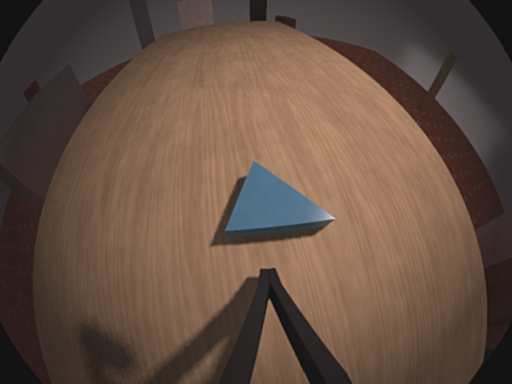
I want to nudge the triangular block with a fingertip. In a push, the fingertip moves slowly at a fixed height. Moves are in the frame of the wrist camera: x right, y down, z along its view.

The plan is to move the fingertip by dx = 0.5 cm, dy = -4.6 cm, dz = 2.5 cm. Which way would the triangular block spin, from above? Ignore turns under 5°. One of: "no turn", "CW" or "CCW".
no turn
